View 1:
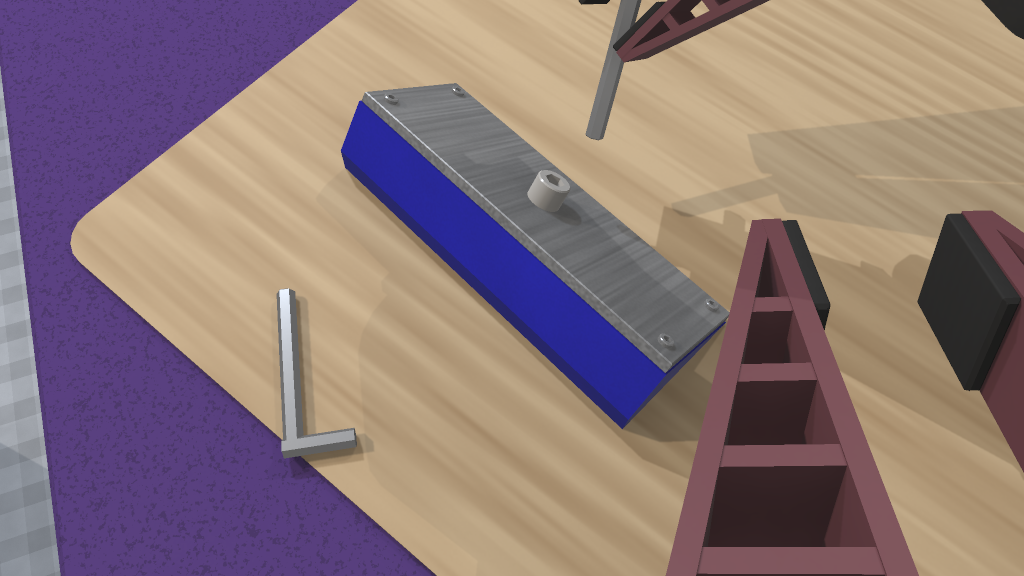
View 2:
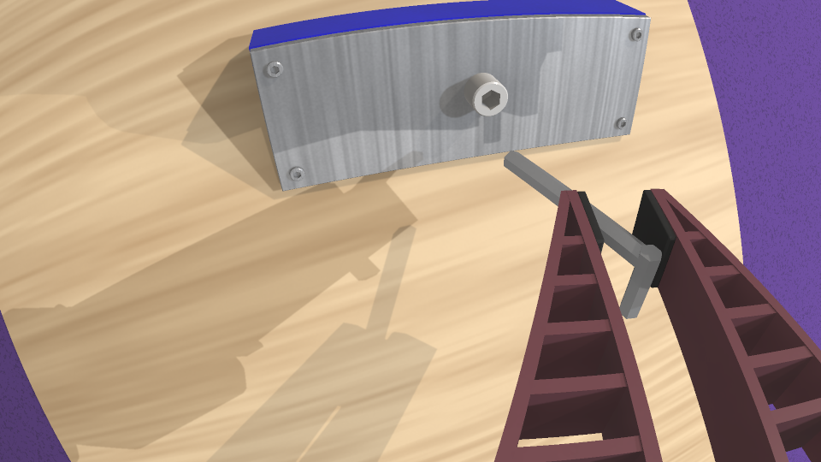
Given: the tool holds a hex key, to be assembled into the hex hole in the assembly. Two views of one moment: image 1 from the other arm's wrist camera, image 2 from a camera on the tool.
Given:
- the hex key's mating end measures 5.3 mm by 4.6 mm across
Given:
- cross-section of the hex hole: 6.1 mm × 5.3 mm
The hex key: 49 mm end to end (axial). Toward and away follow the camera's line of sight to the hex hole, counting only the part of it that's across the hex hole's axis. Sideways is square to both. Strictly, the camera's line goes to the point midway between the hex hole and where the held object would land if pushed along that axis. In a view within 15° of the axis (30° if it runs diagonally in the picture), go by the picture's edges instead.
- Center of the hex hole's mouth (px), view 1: (555, 180)
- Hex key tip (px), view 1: (594, 137)
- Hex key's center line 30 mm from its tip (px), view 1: (622, 31)
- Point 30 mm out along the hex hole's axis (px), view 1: (607, 91)
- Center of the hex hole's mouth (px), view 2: (491, 100)
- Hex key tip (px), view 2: (509, 158)
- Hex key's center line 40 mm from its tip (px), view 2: (627, 245)
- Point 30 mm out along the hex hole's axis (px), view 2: (541, 155)
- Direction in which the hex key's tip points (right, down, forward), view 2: [-0.50, -0.55, 0.67]
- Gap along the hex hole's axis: 12.9 mm
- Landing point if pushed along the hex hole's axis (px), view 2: (491, 135)
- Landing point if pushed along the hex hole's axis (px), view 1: (572, 173)
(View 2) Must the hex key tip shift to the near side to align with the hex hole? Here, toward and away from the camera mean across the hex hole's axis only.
Yes
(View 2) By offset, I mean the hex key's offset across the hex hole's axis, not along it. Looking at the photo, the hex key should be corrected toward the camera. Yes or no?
Yes
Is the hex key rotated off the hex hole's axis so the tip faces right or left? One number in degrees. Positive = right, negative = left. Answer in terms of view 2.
-13
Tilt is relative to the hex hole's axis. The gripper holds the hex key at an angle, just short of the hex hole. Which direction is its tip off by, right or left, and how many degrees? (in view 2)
Left, 13 degrees
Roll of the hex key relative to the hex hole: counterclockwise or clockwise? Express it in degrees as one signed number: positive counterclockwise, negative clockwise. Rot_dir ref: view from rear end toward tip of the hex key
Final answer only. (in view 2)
2
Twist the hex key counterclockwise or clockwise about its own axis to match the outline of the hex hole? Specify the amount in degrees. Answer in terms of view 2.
Clockwise, 2 degrees
